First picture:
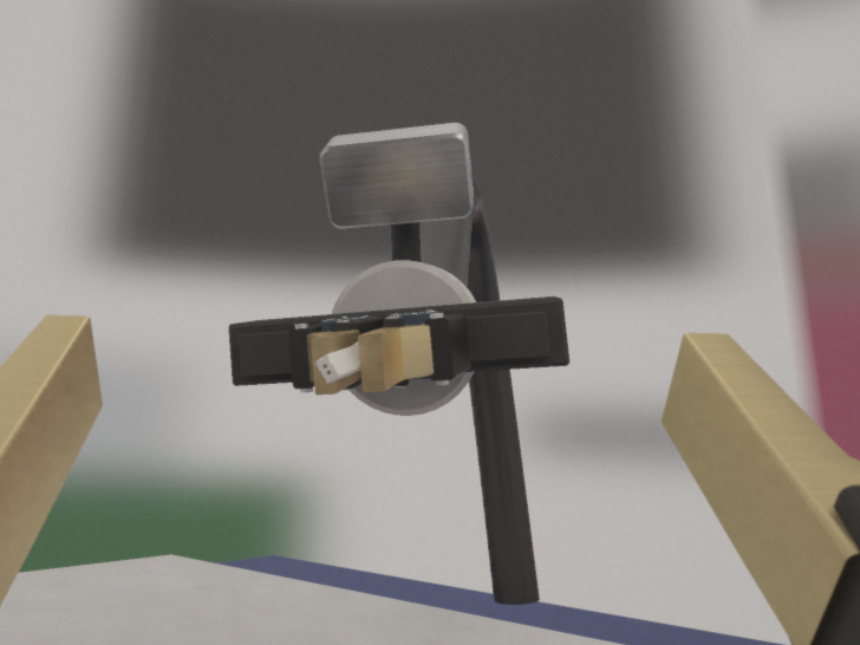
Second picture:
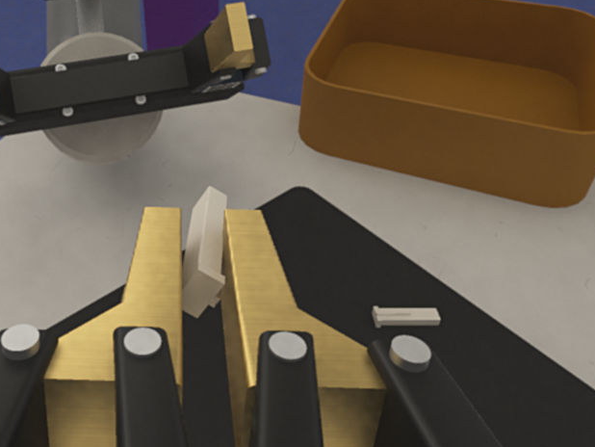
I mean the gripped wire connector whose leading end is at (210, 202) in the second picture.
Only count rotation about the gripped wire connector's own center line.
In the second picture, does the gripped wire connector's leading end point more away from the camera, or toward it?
Away
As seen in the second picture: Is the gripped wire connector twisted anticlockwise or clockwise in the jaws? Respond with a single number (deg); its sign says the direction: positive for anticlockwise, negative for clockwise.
-29
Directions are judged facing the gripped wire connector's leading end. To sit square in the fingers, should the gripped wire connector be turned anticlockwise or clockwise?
Clockwise
